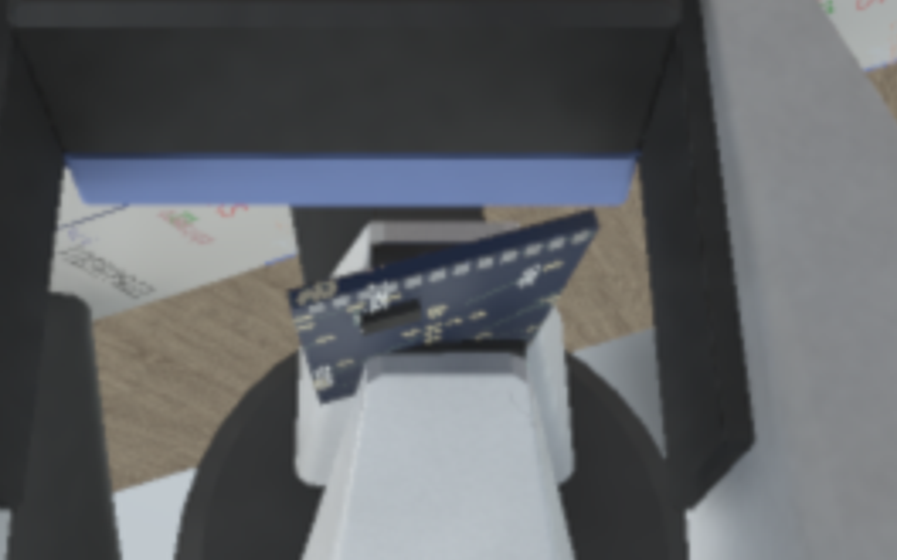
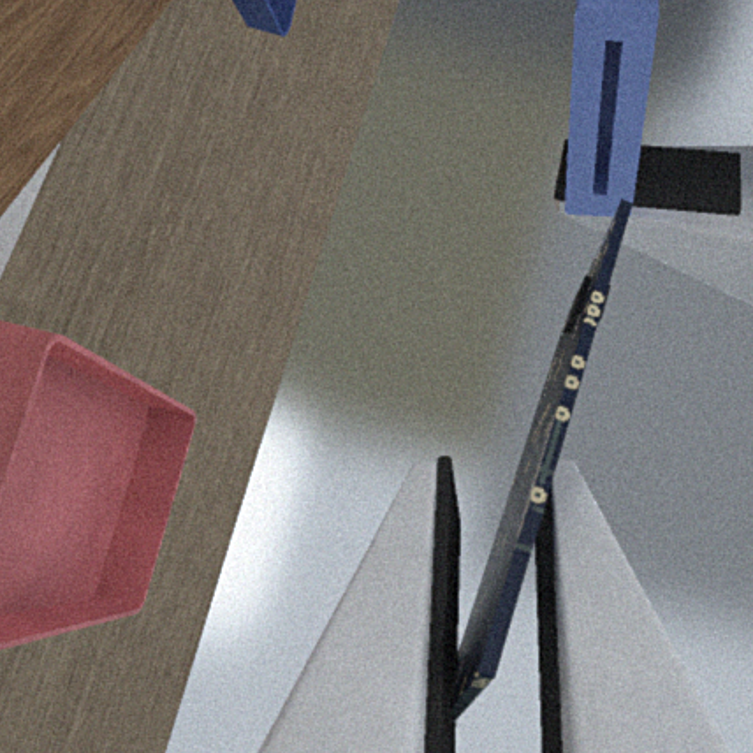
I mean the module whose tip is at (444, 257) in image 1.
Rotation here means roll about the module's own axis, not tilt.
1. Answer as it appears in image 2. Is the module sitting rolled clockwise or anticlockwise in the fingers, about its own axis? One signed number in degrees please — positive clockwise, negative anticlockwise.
14.9
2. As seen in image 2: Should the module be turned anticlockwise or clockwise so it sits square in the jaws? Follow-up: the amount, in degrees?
anticlockwise, 14.9 degrees
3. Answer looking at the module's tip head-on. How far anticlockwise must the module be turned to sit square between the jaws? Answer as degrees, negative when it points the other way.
-14.9
